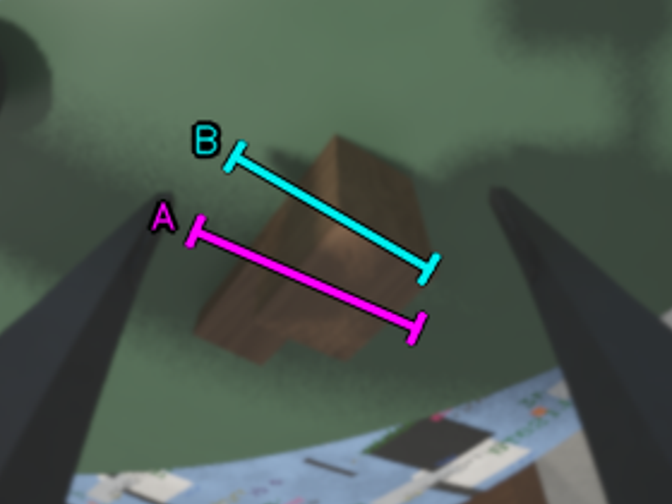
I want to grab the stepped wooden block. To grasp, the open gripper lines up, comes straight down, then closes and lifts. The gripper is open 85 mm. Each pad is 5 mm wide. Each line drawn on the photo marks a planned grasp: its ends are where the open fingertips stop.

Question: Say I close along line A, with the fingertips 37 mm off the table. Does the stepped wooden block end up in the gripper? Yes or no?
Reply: Yes
